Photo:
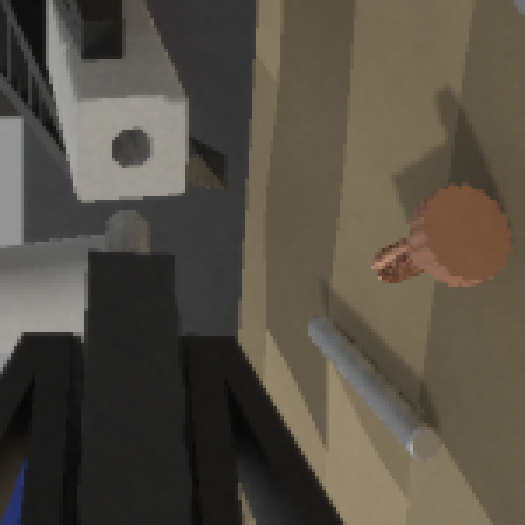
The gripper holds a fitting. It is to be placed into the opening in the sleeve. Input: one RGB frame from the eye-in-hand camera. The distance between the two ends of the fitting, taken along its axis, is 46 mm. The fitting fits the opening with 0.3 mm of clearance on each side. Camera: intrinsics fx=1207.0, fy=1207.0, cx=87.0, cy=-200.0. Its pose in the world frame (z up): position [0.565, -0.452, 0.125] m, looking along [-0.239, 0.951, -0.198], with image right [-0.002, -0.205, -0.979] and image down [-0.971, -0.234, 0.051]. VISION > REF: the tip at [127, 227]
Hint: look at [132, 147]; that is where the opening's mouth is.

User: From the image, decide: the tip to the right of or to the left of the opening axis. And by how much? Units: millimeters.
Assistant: 2.7 mm left
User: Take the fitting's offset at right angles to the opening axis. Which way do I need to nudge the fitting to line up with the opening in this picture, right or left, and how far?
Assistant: Right, 2.7 mm
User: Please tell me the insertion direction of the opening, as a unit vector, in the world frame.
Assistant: [0.00, 1.00, -0.07]
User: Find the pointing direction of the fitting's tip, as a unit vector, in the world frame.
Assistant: [0.03, 0.97, -0.23]
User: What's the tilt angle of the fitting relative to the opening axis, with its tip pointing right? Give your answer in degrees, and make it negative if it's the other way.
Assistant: 9
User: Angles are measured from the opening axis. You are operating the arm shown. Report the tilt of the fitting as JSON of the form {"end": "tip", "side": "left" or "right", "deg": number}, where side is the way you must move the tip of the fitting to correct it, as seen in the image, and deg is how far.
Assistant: {"end": "tip", "side": "left", "deg": 9}
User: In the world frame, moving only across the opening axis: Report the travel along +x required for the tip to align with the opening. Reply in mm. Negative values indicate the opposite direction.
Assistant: 0.7
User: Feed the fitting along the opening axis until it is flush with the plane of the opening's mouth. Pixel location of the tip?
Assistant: [107, 155]
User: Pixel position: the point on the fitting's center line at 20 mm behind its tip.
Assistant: [129, 384]
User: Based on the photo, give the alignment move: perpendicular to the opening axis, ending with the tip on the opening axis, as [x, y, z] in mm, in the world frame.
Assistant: [0.7, -0.2, -2.6]
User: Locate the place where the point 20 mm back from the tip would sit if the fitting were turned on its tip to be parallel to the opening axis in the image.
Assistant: [170, 377]
